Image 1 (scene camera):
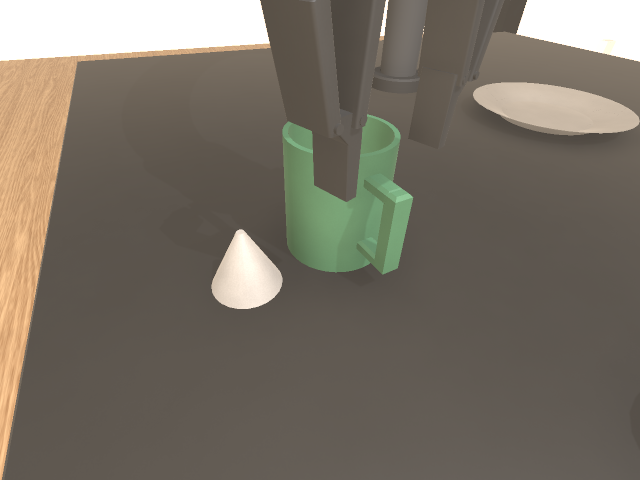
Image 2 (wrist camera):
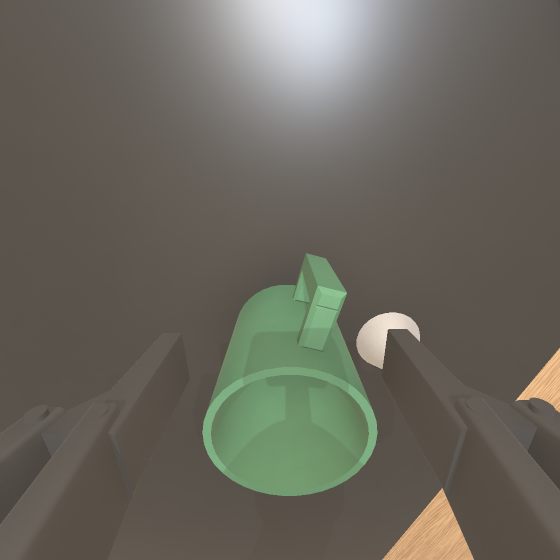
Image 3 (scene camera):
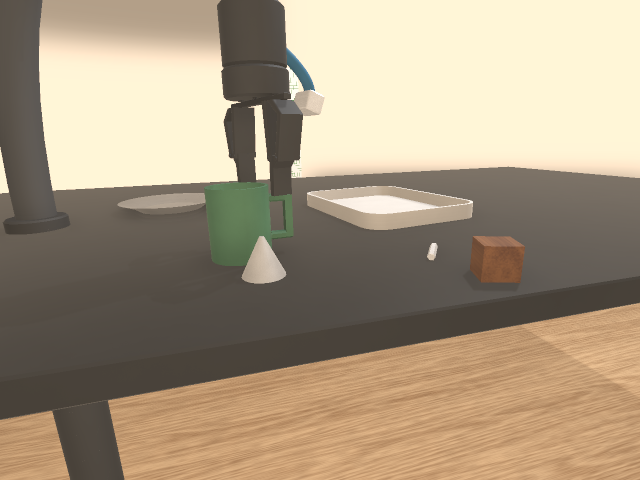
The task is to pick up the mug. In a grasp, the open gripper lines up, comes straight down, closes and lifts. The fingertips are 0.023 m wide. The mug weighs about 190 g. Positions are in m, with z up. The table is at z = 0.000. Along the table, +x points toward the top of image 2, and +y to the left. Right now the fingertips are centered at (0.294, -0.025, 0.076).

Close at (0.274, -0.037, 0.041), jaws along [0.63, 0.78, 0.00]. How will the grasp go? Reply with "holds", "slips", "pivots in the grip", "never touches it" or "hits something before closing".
holds
